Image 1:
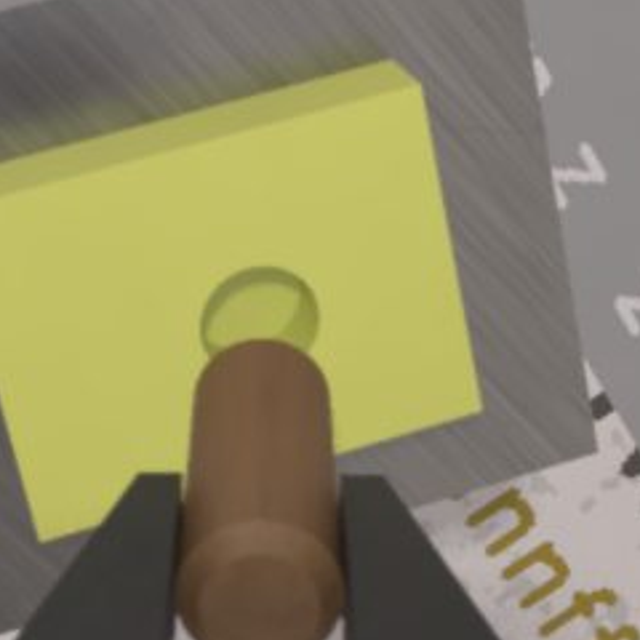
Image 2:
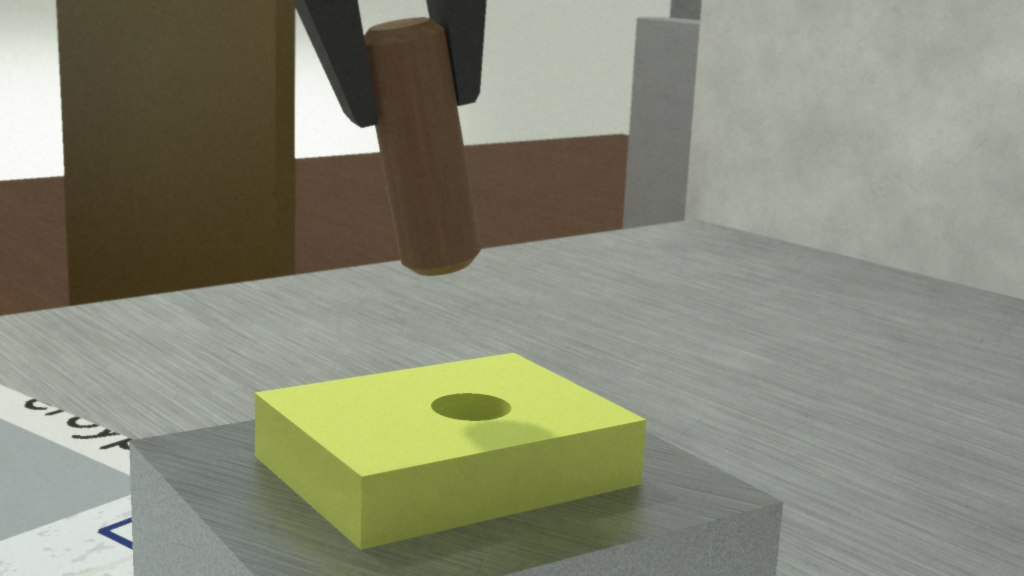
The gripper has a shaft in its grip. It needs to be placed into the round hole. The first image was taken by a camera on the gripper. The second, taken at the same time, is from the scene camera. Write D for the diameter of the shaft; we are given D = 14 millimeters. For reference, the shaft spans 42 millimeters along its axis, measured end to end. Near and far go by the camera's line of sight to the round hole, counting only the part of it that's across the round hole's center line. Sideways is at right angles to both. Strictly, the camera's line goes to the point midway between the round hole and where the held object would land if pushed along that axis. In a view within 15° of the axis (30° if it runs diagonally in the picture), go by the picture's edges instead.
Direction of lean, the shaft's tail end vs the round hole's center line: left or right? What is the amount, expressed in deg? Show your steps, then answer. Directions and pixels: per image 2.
Leading end at [443, 265]
30 mm back along its center line: [412, 94]
If it were straight, that would be at [448, 90]
The difference has a component of 35.8 px left
At about 6.07 px/mm, that's 35.8 / 6.07 = 5.9 mm
Its tail end leans asin(5.9 / 30) = 11° that way, so its leading end points right
=> 11° left

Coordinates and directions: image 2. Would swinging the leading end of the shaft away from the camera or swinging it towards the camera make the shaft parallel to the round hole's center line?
Towards

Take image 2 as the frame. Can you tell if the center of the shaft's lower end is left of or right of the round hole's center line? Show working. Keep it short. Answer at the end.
Leading end at [443, 265], round hole at [471, 406]
Gap along the axis ≈ 25.3 mm
Pushed straight in, it lands at [438, 404]
Its miss has a component of 32.7 px left
Scale that way ≈ 5.66 px/mm
Offset = 32.7 / 5.66 = 5.8 mm
=> Left

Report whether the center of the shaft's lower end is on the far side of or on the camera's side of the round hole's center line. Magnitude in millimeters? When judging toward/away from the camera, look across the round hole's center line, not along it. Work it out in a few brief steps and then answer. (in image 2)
Image 2: leading end at [443, 265], round hole at [471, 406]
Image 1: leading end at [262, 393], round hole at [260, 323]
Let g be the gap along the axis, d the offset away from image 2's camera, and s the offset to the right in image 2
s ≈ -5.8 mm
In image 2 it looks 24.0 mm out along the axis: 0.94 g + 0.34 d = 24.0
In image 1 it looks 6.3 mm out along the axis: 0.42 g - 0.62 d + 0.66 s = 6.3
Solving: g = 25.3 mm, d = 0.8 mm
=> 0.8 mm to the far side

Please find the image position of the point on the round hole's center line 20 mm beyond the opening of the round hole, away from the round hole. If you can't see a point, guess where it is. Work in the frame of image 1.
[299, 391]

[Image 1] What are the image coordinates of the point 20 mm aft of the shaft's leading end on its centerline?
[261, 484]

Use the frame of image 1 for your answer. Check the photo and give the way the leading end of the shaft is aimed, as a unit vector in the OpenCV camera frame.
[-0.01, -0.30, 0.95]

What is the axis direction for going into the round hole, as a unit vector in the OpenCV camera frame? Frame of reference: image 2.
[-0.04, 0.97, 0.25]

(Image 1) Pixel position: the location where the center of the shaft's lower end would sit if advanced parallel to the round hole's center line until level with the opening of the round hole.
[216, 306]
